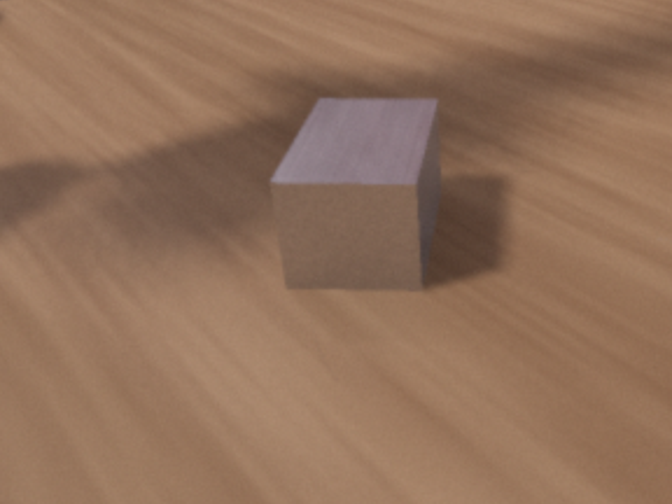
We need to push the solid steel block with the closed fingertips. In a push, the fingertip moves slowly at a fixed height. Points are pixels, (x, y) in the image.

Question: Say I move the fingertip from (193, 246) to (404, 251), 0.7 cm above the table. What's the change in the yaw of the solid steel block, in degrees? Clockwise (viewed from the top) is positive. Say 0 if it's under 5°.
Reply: -63
